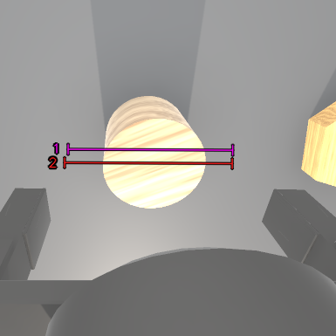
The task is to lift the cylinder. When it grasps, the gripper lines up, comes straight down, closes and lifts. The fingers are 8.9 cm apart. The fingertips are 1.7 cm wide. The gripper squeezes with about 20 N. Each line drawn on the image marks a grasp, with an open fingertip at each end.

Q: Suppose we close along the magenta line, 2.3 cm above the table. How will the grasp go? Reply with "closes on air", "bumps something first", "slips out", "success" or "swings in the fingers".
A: success
